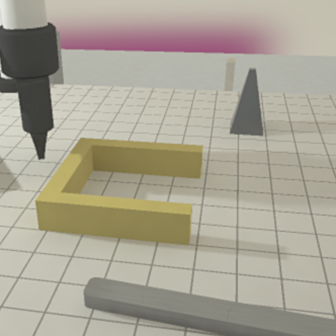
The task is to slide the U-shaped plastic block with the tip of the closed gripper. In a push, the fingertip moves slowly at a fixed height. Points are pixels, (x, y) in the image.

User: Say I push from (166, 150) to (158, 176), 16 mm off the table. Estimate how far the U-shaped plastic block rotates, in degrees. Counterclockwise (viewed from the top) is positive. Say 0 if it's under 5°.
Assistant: -20
